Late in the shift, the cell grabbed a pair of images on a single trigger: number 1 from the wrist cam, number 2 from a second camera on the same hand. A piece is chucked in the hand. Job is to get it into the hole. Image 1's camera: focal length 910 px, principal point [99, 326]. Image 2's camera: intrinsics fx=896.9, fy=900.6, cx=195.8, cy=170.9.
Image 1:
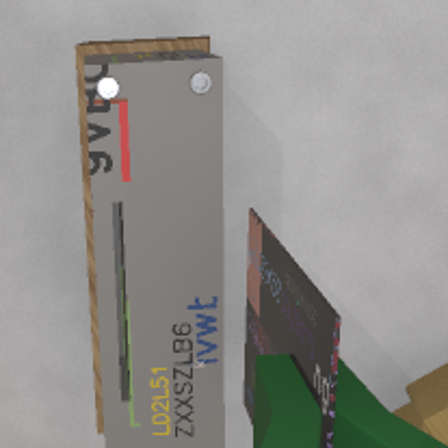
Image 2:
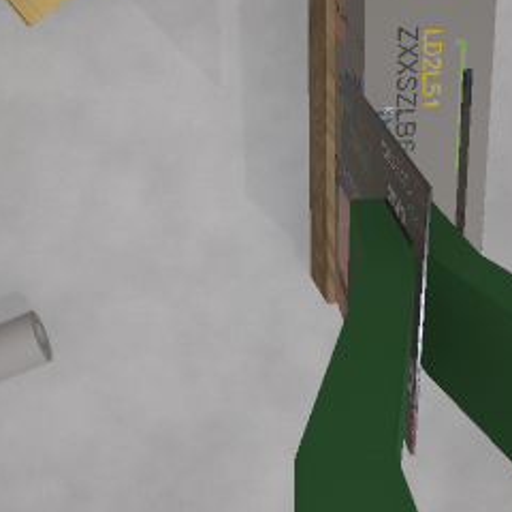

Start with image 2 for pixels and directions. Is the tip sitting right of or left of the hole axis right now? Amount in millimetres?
Left, 33.3 mm
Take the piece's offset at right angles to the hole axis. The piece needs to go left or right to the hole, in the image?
Right
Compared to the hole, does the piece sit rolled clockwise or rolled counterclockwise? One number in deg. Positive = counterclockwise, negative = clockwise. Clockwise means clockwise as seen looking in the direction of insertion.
-1
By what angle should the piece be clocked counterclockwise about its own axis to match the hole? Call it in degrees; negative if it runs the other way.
1
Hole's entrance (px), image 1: [121, 305]
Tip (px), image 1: [247, 308]
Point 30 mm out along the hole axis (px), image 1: [126, 345]
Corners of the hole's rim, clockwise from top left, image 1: [111, 202], [122, 201], [130, 401], [121, 401]
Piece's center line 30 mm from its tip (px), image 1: [268, 349]
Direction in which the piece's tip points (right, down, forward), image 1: [-0.01, -0.33, 0.94]
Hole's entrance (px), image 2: [462, 169]
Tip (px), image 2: [341, 170]
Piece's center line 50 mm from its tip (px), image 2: [379, 246]
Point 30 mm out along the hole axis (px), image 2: [499, 211]
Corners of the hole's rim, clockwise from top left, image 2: [462, 69], [472, 68], [462, 262], [453, 263]
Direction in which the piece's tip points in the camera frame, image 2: [-0.01, -0.33, 0.94]
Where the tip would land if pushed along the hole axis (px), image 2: [340, 168]
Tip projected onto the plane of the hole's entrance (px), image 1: [246, 307]
